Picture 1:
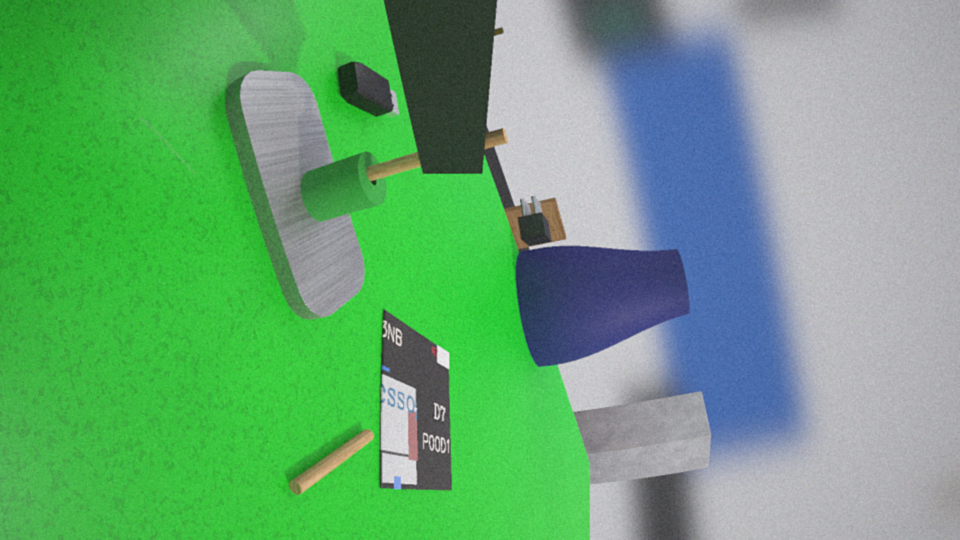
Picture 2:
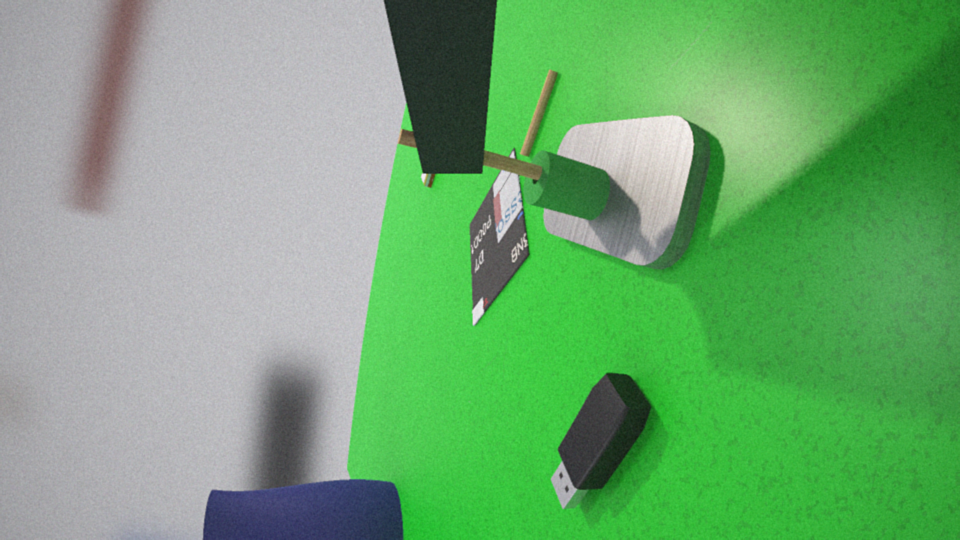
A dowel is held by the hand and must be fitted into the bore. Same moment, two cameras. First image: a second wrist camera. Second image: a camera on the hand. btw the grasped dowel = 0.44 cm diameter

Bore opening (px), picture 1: [372, 178]
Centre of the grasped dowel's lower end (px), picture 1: [370, 173]
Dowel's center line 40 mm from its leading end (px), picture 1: [497, 137]
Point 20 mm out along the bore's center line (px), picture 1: [433, 160]
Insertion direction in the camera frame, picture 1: [-0.94, 0.19, 0.29]
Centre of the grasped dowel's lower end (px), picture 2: [538, 172]
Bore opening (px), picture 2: [535, 177]
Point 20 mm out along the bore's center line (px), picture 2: [473, 160]
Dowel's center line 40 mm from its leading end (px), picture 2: [407, 138]
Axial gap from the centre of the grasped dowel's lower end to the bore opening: 0 mm
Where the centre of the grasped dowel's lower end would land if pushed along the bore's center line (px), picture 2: [539, 173]
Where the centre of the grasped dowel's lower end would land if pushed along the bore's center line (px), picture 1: [369, 173]

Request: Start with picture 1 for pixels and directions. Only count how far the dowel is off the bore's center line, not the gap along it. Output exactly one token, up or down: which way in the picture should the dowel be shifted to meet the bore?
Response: down

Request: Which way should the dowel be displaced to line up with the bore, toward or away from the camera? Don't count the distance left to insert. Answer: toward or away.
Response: away
